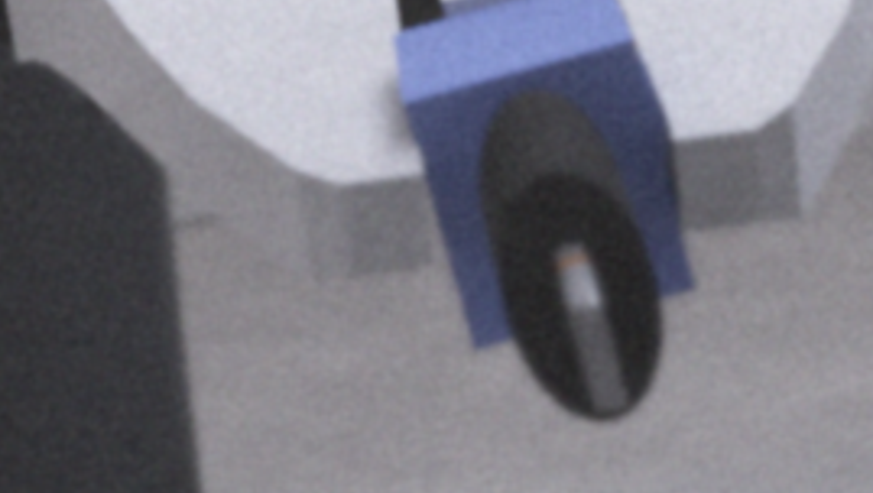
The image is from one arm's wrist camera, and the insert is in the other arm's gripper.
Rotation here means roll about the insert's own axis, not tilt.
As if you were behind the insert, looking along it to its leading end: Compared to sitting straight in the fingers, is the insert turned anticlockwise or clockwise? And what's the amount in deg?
Clockwise, 8.1 degrees
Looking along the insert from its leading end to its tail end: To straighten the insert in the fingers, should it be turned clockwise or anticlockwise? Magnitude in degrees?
Clockwise, 8.1 degrees
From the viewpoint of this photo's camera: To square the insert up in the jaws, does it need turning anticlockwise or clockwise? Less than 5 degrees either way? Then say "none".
Clockwise
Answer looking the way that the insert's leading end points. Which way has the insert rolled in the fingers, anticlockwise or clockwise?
Clockwise
